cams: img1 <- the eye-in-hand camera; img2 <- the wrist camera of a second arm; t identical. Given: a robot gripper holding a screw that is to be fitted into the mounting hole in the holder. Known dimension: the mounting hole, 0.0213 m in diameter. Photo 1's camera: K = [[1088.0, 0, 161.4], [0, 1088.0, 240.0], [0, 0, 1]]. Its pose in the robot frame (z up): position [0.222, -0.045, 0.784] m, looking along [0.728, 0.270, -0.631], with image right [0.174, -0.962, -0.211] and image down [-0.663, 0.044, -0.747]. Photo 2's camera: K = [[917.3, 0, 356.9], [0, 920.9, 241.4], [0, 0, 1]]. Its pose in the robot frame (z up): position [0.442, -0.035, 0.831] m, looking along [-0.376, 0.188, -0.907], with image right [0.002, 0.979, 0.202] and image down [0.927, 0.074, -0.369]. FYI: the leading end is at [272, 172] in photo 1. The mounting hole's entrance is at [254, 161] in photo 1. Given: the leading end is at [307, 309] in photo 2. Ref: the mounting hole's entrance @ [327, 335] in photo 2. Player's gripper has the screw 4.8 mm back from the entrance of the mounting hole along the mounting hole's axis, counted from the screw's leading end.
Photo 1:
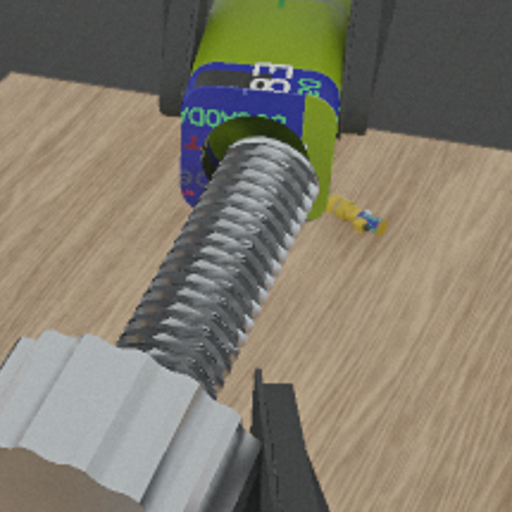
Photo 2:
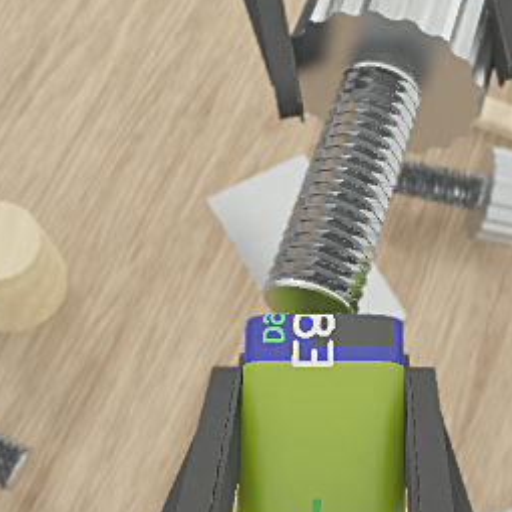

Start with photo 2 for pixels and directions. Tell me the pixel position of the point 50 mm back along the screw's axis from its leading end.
[371, 120]

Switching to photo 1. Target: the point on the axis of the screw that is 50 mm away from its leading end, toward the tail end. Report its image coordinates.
[162, 379]

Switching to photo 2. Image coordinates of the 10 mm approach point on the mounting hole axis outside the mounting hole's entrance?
[328, 287]

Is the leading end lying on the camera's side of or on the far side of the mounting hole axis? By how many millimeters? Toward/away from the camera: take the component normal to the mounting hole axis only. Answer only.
Camera's side, 1.2 mm

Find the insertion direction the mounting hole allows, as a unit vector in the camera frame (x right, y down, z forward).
[-0.01, 0.94, -0.34]

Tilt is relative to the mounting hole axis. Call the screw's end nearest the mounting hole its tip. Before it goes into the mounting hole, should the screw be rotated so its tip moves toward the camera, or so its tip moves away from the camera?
It should be rotated so its tip moves away from the camera.

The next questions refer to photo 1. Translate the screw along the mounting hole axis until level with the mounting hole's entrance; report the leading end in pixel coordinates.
[275, 157]

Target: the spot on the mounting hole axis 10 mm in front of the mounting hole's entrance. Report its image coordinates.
[248, 192]

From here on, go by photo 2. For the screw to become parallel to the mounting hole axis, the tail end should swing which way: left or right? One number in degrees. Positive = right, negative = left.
-15.4

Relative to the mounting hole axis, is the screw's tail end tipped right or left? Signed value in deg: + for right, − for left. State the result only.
15.4

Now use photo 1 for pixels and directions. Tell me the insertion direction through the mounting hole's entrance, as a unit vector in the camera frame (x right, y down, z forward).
[0.18, -0.63, 0.75]

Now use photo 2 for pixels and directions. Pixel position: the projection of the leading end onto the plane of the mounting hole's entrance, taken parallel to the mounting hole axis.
[306, 333]

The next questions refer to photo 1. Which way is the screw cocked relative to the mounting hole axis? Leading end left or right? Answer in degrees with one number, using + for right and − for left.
13.6

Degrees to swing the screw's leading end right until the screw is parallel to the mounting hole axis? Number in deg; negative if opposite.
-13.6
